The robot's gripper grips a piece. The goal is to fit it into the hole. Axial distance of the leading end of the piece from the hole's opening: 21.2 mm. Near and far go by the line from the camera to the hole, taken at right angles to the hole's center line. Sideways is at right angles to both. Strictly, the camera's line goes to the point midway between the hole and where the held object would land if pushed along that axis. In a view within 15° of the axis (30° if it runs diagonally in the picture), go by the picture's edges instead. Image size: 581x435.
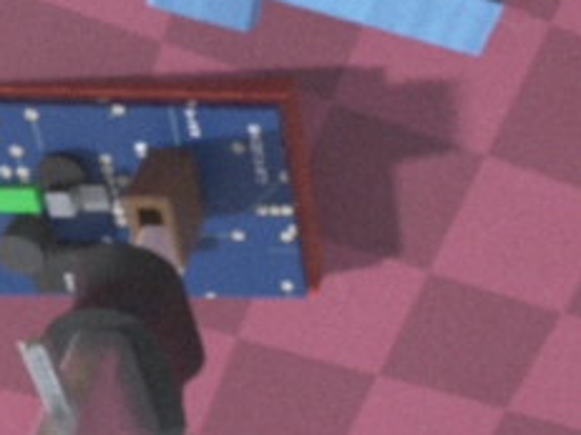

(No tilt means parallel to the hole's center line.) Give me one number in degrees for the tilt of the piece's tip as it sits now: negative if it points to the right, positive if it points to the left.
+2°

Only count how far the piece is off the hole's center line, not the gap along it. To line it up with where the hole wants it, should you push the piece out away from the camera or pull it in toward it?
Push out

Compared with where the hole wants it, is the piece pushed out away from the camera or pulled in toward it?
Pulled in

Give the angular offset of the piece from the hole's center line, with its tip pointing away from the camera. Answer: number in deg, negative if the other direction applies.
-1

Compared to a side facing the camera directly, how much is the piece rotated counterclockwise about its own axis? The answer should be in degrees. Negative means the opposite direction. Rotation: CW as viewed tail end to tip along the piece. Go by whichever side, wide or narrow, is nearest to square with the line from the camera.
28
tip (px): (163, 253)
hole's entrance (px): (154, 234)
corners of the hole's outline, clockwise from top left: (134, 206), (160, 207), (173, 261), (148, 261)
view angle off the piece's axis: 41 deg
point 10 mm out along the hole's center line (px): (134, 279)
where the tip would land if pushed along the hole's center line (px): (204, 157)
